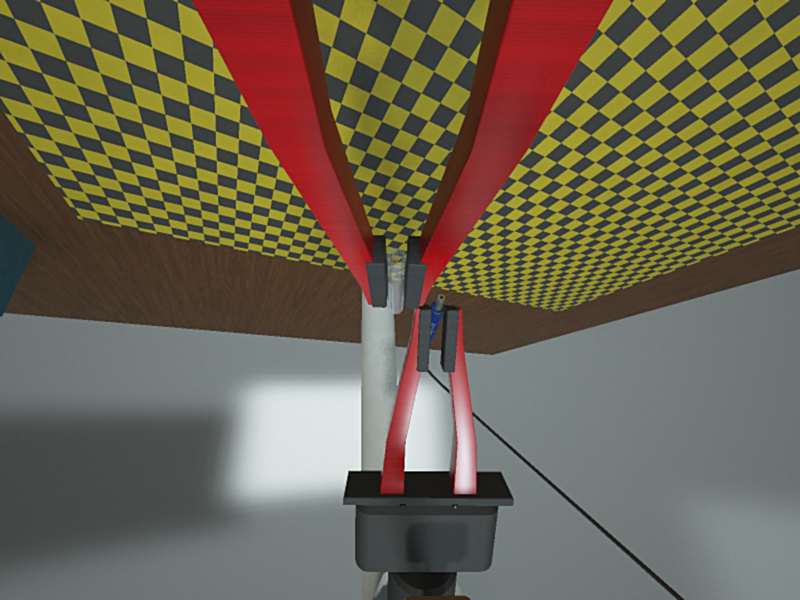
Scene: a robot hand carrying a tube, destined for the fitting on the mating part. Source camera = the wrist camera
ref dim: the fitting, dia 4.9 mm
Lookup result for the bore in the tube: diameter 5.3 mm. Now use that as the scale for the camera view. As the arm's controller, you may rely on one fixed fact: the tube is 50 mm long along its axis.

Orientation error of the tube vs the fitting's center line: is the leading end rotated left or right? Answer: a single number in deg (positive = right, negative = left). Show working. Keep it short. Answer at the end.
Leading end at (395, 307)
30 mm back along its center line: (396, 280)
If it were straight, that would be at (397, 279)
The difference has a component of 1.0 px left
At about 2.17 px/mm, that's 1.0 / 2.17 = 0.5 mm
Its tail end leans asin(0.5 / 30) = 1° that way, so its leading end points right
Final answer: 1
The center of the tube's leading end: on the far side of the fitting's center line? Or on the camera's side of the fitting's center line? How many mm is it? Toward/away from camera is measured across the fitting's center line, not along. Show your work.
Leading end at (395, 307), fitting at (441, 297)
Gap along the axis ≈ 1.3 mm
Pushed straight on, it lands at (395, 308)
Its miss has a component of 20.7 px towards the camera
Scale that way ≈ 1.6 px/mm
Offset = 20.7 / 1.6 = 12.9 mm
Final answer: camera's side, 12.9 mm
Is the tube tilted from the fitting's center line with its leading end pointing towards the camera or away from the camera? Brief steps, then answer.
Leading end at (395, 307)
30 mm back along its center line: (396, 280)
If it were straight, that would be at (397, 279)
The difference has a component of 1.8 px towards the camera
At about 1.89 px/mm, that's 1.8 / 1.89 = 1.0 mm
Its tail end leans asin(1.0 / 30) = 2° that way, so its leading end points away from the camera
Final answer: away
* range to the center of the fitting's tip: 17.5 cm
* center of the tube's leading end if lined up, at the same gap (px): (441, 296)
